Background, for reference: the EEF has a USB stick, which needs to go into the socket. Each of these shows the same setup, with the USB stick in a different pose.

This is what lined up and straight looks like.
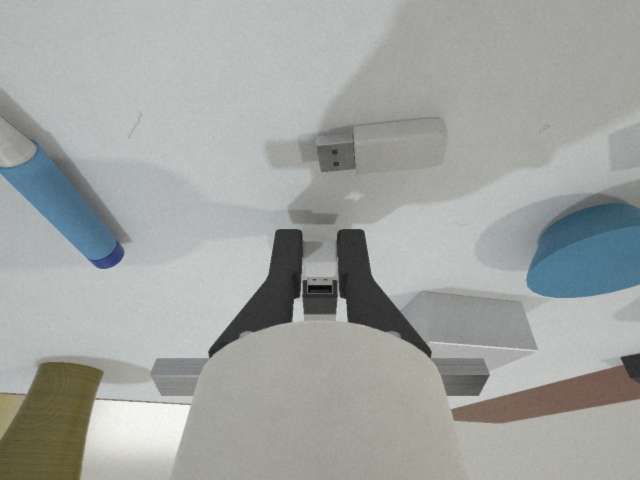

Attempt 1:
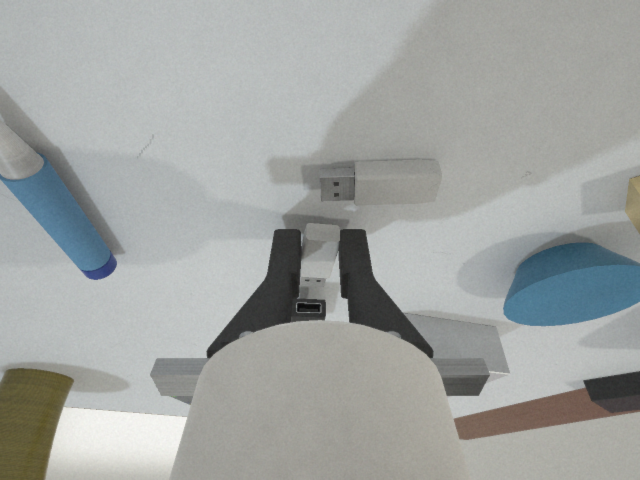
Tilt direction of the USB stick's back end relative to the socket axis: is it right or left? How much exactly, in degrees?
Right, 3°
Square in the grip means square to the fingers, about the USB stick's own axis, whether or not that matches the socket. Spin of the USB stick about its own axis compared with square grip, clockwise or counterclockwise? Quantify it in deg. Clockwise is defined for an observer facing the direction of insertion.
0°
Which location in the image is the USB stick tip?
(311, 282)
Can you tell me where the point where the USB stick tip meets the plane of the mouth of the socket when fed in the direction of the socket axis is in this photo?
(309, 300)

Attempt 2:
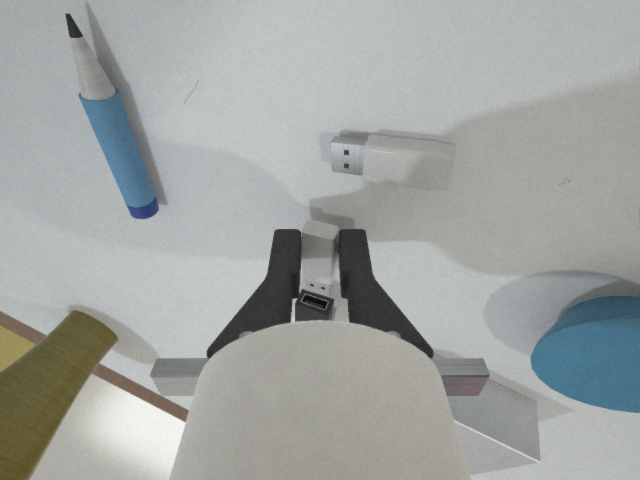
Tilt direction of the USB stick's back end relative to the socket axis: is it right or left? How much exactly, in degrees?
Left, 2°
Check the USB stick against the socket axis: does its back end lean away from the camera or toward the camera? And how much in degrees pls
Away, 1°
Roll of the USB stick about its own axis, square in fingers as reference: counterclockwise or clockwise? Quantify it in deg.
Clockwise, 18°
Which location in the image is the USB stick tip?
(318, 290)
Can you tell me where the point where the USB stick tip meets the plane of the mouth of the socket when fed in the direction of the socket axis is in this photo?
(317, 303)
